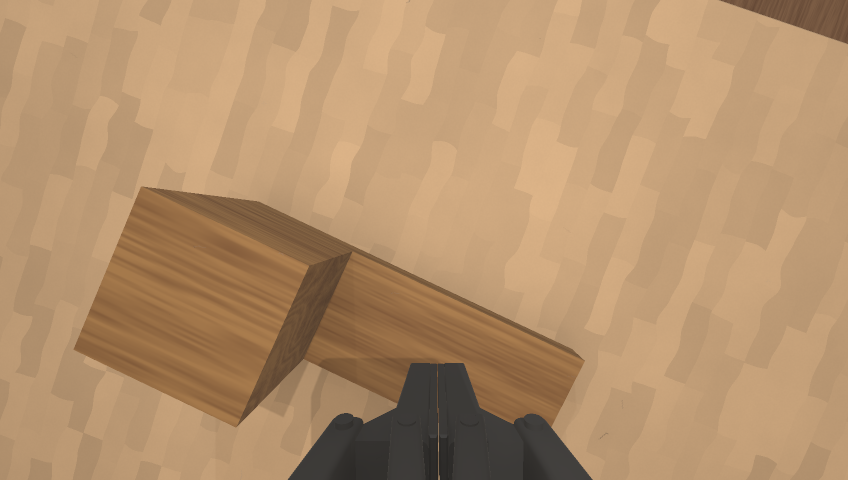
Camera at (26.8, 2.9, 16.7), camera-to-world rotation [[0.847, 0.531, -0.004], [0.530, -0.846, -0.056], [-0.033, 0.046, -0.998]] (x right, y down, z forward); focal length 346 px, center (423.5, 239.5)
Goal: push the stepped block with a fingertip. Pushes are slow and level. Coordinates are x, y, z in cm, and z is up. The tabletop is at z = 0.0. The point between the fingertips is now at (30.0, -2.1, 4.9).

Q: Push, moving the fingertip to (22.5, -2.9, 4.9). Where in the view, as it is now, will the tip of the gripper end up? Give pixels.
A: (243, 299)

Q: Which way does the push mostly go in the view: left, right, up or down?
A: left

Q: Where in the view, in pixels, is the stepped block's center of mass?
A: (316, 310)

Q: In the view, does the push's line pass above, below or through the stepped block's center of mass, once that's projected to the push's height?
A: Through it

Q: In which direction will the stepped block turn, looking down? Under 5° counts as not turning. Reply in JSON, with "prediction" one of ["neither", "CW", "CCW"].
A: {"prediction": "neither"}
